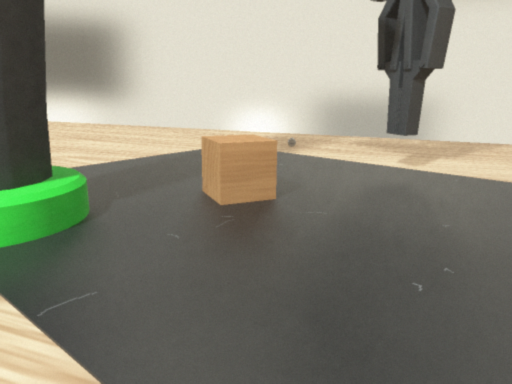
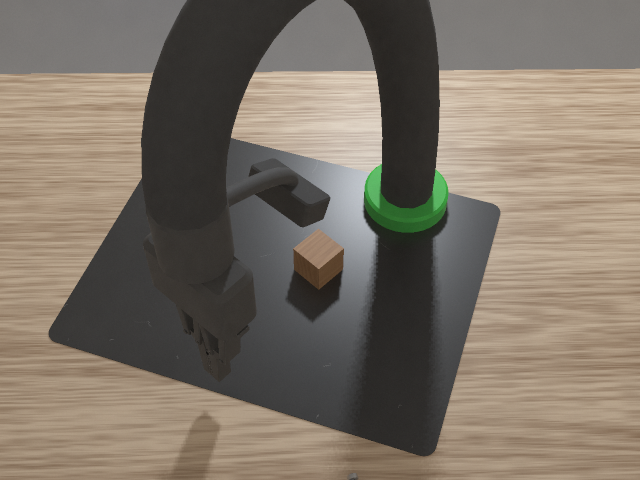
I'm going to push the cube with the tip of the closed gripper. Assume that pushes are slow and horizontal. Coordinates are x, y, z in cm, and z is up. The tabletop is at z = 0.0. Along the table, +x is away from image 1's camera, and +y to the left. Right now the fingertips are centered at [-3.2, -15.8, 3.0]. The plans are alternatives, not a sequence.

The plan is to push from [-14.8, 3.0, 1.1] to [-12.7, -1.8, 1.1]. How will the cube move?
It slides along with almost no turn.

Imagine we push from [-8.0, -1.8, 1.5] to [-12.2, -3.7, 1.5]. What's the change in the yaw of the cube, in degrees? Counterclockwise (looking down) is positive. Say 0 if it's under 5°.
-43

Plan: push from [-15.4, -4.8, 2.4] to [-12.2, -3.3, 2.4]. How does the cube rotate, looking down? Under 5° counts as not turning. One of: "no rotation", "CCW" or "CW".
CCW
